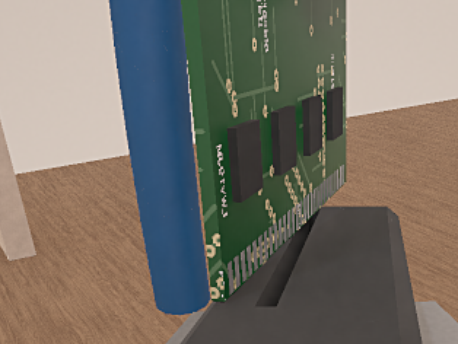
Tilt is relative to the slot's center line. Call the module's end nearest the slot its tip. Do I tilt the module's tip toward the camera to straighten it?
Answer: Yes.
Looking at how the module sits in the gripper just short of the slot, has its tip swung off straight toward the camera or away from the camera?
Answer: Its tip has swung 4° away from the camera.
